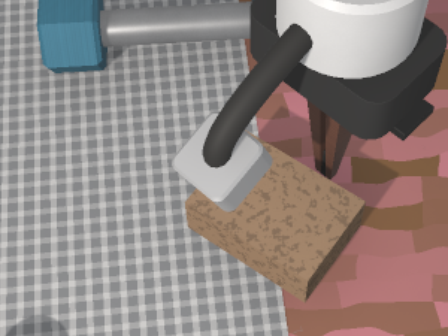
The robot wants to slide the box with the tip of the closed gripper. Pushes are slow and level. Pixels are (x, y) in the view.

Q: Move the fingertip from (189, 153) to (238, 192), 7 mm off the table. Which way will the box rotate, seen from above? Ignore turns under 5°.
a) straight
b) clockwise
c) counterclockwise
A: a
